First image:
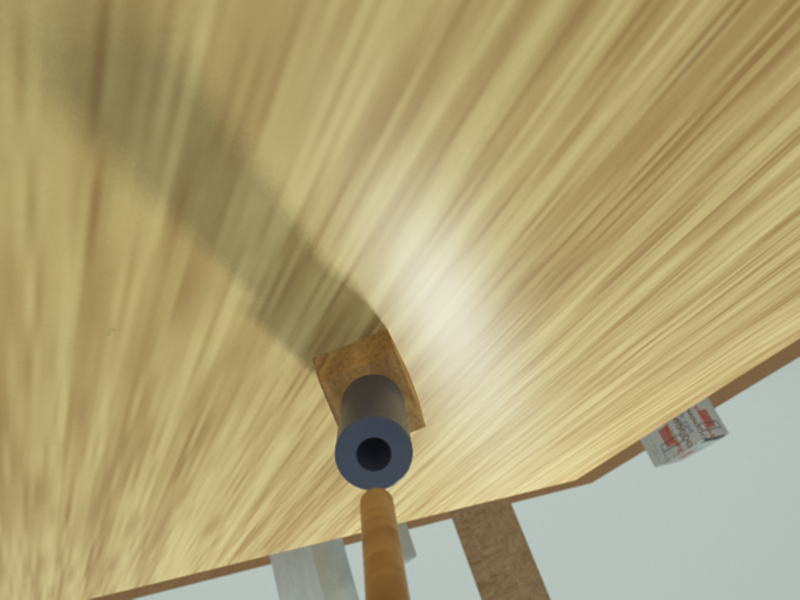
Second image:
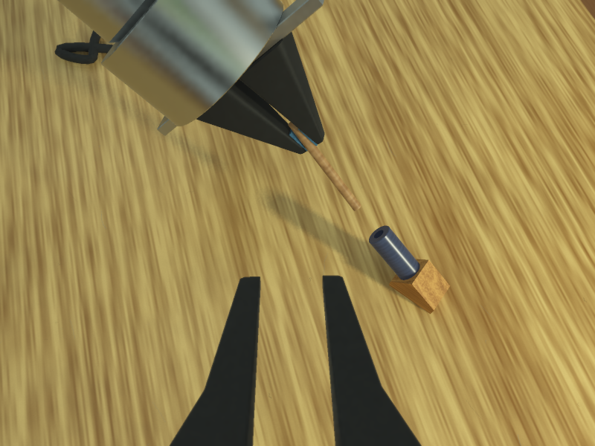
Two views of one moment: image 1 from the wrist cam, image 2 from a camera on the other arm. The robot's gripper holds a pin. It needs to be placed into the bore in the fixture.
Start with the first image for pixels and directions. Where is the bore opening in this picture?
[373, 454]
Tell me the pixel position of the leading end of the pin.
[376, 503]
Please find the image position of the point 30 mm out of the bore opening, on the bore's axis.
[375, 530]
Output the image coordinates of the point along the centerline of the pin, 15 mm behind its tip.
[382, 553]
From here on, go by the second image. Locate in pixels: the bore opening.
[378, 234]
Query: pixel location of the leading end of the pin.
[357, 207]
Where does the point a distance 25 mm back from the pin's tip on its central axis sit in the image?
[332, 174]
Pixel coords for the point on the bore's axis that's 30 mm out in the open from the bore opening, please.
[347, 197]
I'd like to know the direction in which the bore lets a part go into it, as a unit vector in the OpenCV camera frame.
[0.63, 0.70, 0.33]
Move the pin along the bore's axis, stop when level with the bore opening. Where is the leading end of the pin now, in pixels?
[379, 233]
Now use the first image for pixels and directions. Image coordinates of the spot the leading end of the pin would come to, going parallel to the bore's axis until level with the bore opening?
[375, 454]
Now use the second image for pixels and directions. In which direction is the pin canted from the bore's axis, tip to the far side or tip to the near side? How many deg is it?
0°
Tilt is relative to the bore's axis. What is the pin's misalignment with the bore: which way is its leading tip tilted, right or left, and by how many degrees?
Left, 2 degrees
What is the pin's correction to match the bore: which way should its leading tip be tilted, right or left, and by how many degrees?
Right, 2 degrees
